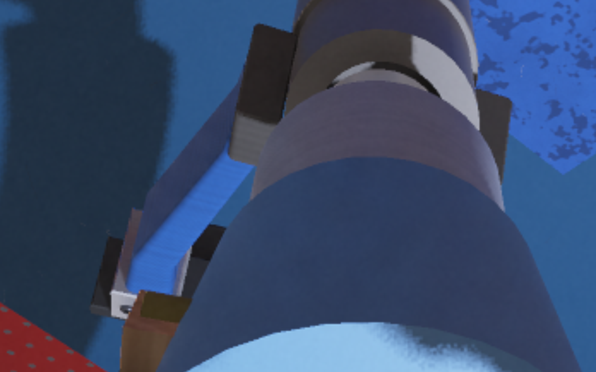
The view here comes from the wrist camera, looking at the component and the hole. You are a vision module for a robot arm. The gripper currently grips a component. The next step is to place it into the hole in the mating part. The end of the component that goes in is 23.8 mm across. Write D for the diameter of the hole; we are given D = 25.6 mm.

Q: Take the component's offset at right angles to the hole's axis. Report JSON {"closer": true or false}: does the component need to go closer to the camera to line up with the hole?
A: {"closer": false}
